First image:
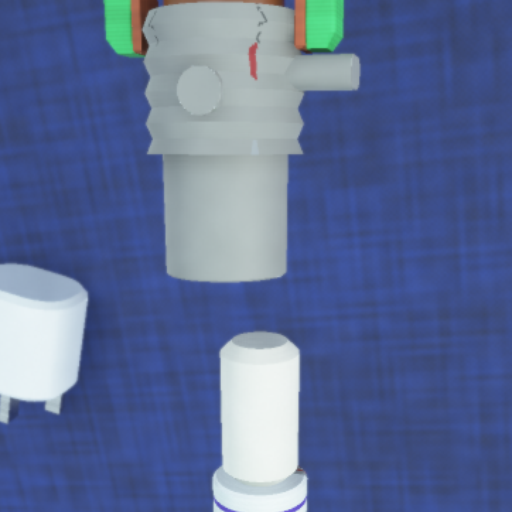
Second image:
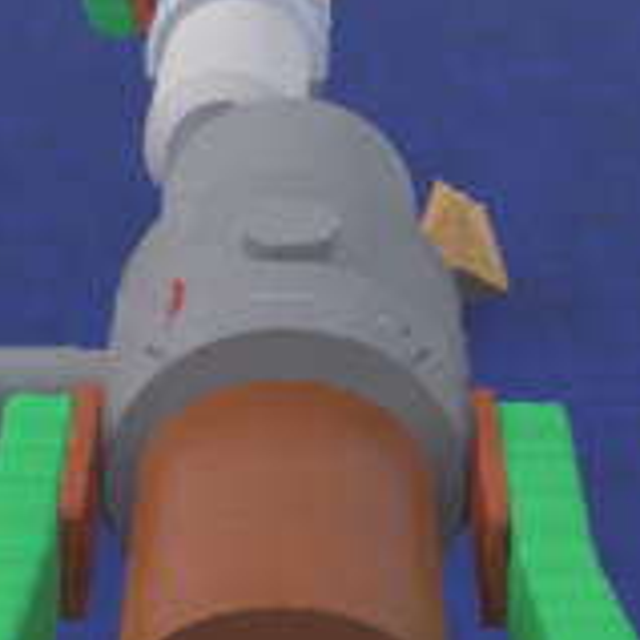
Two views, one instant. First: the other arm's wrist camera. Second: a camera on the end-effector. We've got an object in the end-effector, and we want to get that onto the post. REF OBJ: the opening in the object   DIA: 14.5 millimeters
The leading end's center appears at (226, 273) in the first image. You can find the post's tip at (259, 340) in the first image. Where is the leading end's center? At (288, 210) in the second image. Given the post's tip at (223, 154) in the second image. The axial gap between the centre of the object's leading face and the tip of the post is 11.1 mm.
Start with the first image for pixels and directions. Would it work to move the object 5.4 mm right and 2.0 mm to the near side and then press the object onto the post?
No. Swing the object's tail end 5 degrees to the near side, pivoting on its leading end. Then make that move, and push it straight on.
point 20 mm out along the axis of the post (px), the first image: (259, 220)
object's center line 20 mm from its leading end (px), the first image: (225, 146)
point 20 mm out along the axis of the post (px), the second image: (209, 246)
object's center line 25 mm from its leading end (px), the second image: (286, 373)
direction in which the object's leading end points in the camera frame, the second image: [0.02, -0.36, 0.93]
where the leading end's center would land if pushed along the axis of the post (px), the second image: (292, 161)
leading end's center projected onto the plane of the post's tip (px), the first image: (227, 336)

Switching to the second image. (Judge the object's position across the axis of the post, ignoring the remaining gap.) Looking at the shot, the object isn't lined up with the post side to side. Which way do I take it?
Left

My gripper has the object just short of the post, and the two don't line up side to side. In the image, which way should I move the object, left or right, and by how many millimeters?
Left, 5.7 mm
